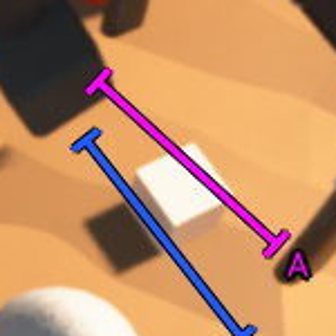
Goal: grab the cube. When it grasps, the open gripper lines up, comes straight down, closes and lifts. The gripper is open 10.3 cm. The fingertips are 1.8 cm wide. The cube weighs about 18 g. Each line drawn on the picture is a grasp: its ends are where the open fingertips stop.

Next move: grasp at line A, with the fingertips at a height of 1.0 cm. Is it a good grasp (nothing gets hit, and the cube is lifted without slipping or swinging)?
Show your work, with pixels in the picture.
Open fingertips: (98, 81) and (276, 244)
Way in: clear.
The fingers overlap it by 1.7 cm from their tips.
They only catch its edge, so the first finger pushes it aside.
Answer: No.
